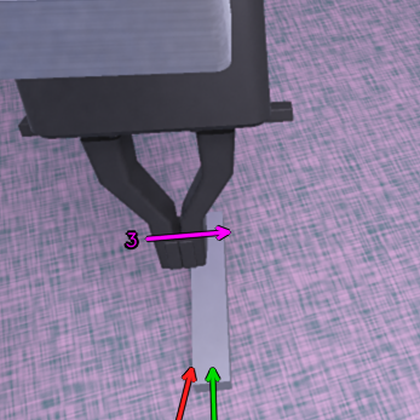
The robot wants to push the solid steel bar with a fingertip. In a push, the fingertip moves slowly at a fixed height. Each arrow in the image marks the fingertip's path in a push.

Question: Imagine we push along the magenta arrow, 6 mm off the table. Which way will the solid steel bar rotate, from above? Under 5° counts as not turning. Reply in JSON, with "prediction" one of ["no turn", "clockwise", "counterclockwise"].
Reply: {"prediction": "clockwise"}
